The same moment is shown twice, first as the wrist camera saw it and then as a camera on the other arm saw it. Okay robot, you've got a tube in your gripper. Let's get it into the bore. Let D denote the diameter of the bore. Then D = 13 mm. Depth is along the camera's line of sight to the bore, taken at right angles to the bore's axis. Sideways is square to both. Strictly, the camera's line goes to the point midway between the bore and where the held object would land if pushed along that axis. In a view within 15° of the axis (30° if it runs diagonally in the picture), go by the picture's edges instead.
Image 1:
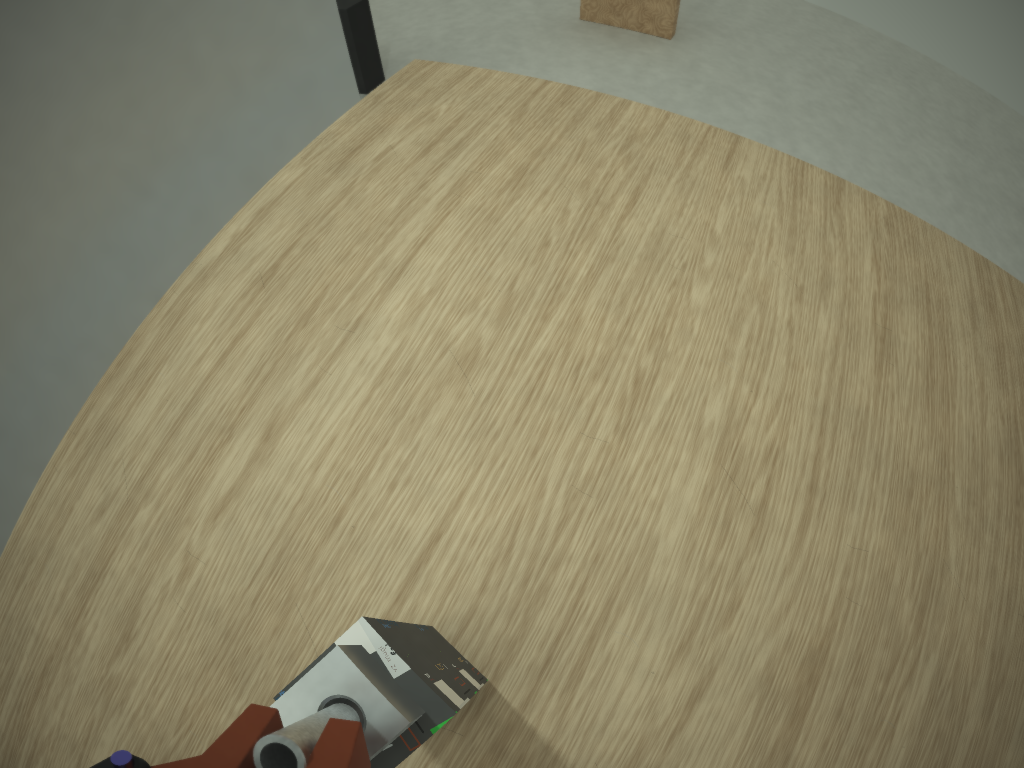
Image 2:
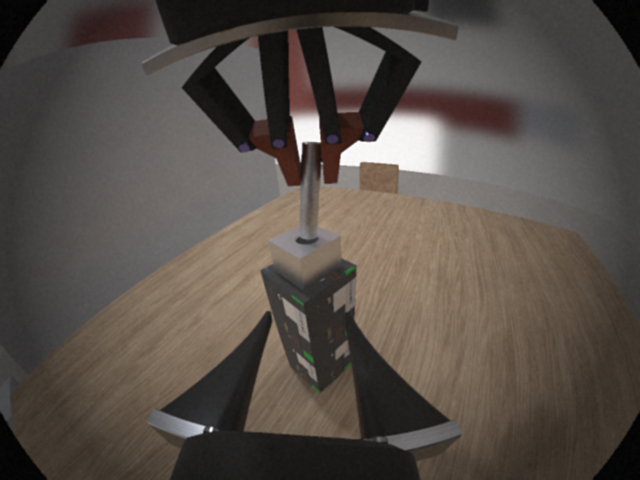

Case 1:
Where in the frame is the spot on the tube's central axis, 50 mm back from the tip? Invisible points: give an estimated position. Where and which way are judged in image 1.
(283, 758)
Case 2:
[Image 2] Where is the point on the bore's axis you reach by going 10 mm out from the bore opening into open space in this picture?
(305, 222)
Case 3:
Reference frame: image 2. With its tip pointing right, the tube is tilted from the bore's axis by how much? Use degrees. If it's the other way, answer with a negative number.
-7
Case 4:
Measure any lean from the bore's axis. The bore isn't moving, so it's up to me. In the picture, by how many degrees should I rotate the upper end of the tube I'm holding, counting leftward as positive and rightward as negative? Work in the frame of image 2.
7°
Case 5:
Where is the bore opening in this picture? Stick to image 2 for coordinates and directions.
(306, 238)
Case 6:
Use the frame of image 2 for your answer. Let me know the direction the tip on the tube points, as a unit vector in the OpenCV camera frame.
[-0.06, 0.87, 0.49]
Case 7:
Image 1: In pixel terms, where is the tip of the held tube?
(341, 720)
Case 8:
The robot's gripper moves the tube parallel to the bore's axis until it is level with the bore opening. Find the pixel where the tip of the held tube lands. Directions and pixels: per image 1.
(344, 720)
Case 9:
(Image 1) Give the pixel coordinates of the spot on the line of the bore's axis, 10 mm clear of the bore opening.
(328, 724)
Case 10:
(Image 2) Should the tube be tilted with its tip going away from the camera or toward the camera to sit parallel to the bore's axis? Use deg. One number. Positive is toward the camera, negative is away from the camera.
1
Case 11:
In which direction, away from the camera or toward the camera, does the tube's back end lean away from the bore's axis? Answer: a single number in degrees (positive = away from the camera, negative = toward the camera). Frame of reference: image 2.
-1
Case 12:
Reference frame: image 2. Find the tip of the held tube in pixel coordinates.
(308, 234)
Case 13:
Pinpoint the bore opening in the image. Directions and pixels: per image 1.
(341, 719)
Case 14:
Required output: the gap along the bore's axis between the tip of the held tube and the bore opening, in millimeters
2.0 mm
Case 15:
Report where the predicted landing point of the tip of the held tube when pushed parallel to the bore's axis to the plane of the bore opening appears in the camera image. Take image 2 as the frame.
(308, 237)
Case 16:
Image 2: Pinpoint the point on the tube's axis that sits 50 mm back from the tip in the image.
(312, 147)
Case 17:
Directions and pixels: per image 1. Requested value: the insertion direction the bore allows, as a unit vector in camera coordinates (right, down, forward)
[0.03, 0.47, 0.88]
